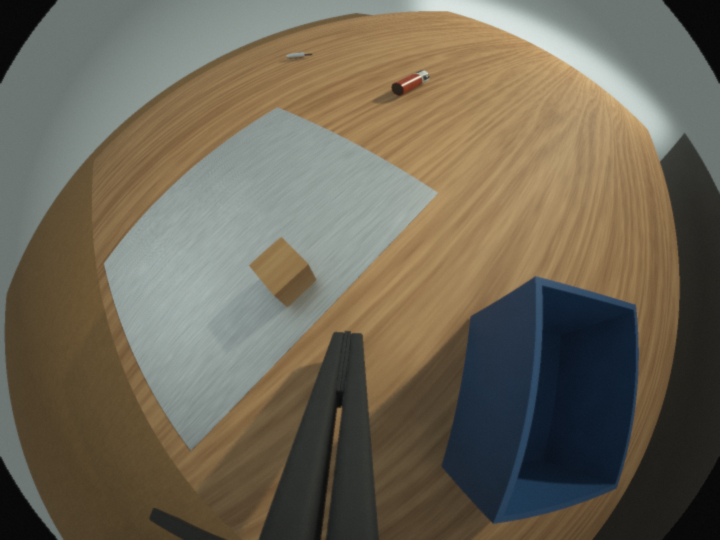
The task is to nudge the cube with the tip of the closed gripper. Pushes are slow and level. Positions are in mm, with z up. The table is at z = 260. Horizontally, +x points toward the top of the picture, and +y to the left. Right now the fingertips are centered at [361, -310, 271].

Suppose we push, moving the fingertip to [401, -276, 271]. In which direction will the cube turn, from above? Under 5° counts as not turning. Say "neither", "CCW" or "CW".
CCW

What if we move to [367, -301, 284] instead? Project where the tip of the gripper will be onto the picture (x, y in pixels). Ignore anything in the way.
[329, 325]
